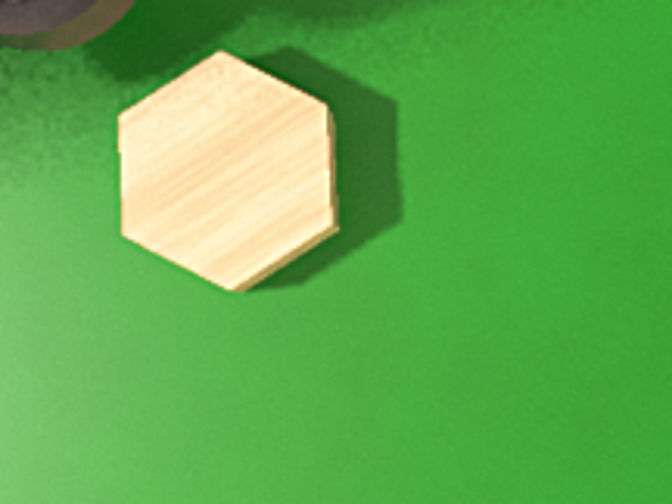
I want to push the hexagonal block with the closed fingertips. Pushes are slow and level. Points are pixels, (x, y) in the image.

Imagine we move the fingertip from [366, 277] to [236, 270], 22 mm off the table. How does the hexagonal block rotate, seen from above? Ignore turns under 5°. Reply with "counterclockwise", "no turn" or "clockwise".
clockwise
